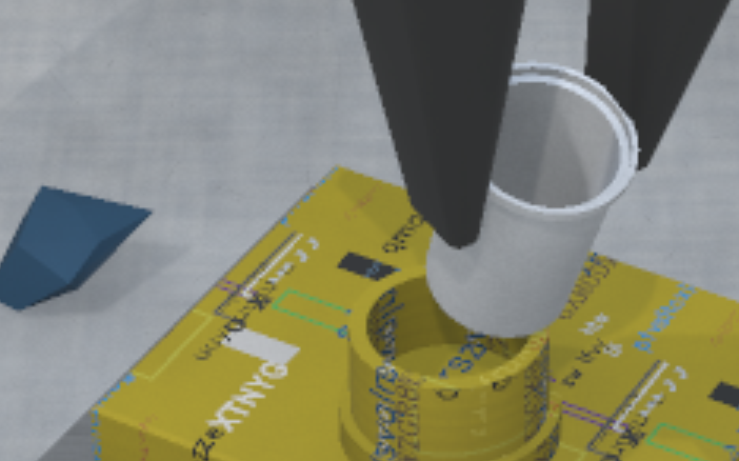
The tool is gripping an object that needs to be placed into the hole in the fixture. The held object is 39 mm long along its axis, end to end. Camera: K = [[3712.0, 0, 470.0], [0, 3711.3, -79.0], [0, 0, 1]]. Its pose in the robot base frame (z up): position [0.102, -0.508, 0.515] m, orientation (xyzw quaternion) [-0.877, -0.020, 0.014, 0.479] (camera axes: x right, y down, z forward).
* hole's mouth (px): [449, 324]
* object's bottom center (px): [498, 275]
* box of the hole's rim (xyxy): [366, 273, 531, 377]
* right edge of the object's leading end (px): [570, 283]
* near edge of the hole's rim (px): [448, 377]
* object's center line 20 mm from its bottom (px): [522, 206]
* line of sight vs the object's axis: 37°
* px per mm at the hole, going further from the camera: 3.8
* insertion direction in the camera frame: [0.01, 0.84, 0.54]
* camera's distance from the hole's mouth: 62.2 cm
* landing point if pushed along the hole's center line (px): [498, 303]
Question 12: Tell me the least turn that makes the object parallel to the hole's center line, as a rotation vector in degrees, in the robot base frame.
[-16, -12, 0]
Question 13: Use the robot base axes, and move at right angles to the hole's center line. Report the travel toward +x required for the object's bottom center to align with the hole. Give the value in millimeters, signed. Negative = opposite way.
-7.9
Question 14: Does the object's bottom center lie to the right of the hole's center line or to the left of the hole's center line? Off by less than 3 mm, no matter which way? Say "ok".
right
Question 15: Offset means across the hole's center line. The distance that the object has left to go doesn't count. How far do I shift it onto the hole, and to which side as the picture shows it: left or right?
8.2 mm to the left
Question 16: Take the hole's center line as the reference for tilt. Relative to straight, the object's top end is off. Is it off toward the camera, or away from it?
toward
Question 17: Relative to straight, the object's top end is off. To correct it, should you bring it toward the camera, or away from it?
away
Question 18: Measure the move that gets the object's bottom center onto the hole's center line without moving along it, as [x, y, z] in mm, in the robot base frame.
[-7.9, -6.0, 0.0]
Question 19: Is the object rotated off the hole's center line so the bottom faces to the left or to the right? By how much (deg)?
11° left
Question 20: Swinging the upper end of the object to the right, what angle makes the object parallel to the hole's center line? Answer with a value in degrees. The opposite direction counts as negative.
-11
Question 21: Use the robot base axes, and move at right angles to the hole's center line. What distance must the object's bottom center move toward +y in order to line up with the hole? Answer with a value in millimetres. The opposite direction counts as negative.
-6.0
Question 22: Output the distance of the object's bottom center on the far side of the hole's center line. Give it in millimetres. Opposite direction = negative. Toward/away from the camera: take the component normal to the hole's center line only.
5.6
